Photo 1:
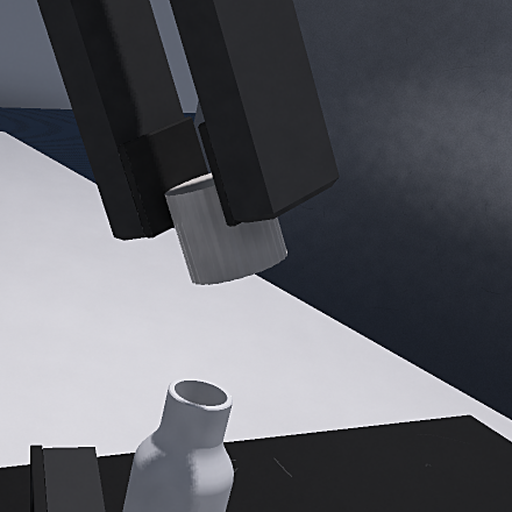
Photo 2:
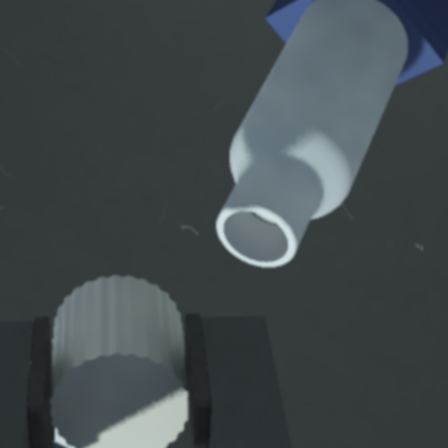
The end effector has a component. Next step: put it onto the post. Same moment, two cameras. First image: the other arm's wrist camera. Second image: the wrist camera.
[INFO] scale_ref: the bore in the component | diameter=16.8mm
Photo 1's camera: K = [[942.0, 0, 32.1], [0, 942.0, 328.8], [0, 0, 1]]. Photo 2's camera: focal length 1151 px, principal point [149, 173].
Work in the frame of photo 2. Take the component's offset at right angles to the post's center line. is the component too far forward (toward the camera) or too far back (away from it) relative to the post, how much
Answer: too far forward, 8 mm
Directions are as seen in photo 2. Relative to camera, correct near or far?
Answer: Far
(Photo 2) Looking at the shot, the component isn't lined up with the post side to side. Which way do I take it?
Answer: Right
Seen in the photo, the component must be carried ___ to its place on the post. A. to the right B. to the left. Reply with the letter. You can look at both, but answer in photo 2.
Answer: A
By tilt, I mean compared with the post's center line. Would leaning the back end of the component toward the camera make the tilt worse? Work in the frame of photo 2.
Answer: Yes
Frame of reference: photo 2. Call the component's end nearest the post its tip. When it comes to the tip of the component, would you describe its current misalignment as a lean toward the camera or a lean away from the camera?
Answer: Away
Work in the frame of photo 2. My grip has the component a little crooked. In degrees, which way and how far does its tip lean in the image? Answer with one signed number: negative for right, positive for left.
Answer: 19°
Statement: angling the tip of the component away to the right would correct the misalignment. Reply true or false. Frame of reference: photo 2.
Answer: true
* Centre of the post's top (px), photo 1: [200, 392]
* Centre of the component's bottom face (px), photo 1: [238, 267]
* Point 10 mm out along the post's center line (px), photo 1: [209, 356]
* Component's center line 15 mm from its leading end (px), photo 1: [219, 201]
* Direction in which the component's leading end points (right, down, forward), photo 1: [0.33, 0.92, 0.22]
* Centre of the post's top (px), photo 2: [255, 237]
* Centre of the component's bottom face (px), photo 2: [118, 327]
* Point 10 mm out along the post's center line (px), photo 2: [237, 273]
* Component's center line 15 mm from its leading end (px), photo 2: [119, 387]
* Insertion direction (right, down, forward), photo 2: [0.39, -0.63, 0.67]
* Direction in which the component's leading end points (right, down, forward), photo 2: [-0.04, -0.49, 0.87]
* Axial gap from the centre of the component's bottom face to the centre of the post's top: 39 mm
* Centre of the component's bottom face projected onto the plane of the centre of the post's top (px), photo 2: [203, 176]
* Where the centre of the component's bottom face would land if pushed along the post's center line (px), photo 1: [201, 423]
